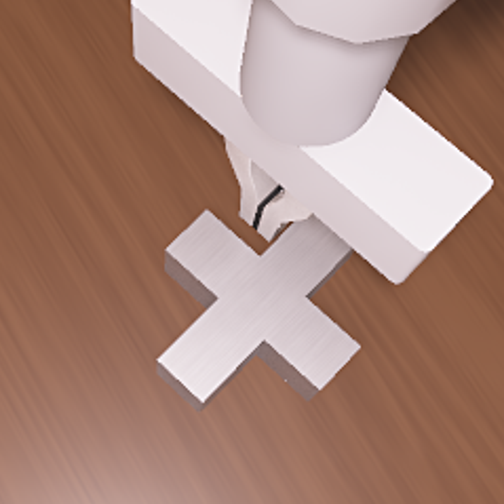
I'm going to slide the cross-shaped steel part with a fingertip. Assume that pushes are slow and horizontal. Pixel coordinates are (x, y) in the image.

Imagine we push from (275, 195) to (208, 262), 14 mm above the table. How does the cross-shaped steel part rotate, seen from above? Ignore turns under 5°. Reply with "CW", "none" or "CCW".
CCW
